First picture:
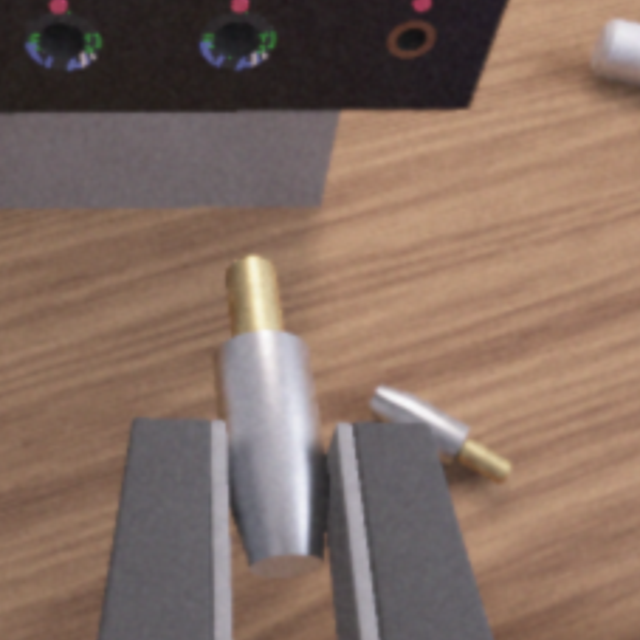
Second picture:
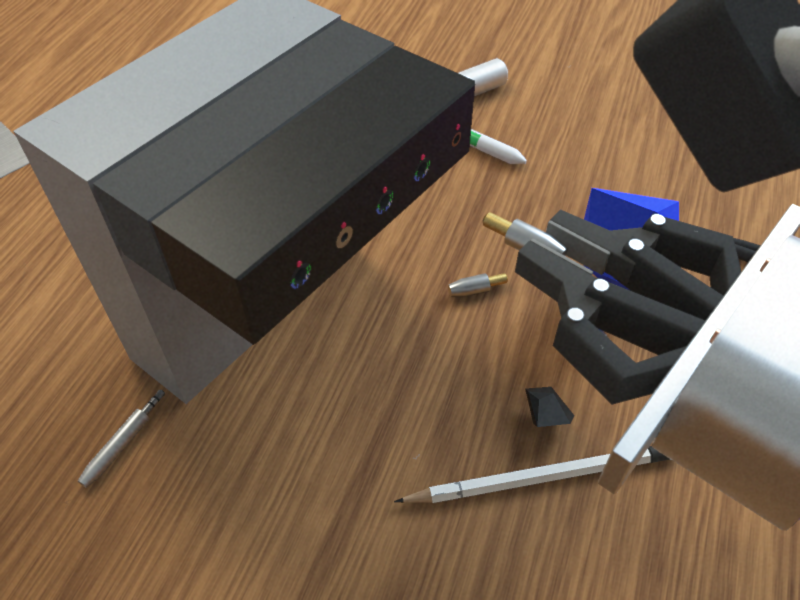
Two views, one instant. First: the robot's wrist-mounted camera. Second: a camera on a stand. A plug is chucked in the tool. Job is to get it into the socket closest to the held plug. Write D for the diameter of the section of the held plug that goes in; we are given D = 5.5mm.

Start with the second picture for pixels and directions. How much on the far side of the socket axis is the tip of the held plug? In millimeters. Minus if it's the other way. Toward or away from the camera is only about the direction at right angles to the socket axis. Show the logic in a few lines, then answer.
The second picture: tip at (485, 218), socket at (422, 169)
The first picture: tip at (249, 266), socket at (237, 40)
Let g be the gap along the axis, d the offset away from the second picture's camera, and s the offset downward in the second picture
s ≈ 5.0 mm
In the second picture it looks 28.2 mm out along the axis: 0.9 g + 0.44 d = 28.2
In the first picture it looks -0.9 mm across the axis (right is positive): 0.57 d - 0.82 s = -0.9
Solving: g = 28.6 mm, d = 5.6 mm
=> 5.6
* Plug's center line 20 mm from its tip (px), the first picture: (271, 440)
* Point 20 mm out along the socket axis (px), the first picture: (248, 161)
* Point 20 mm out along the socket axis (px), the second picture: (466, 192)
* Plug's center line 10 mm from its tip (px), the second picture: (509, 230)
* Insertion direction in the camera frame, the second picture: [-0.78, -0.48, 0.40]
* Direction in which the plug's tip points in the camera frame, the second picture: [-0.80, -0.46, 0.38]
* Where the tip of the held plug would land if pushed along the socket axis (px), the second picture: (421, 184)
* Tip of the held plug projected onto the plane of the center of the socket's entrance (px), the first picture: (234, 84)
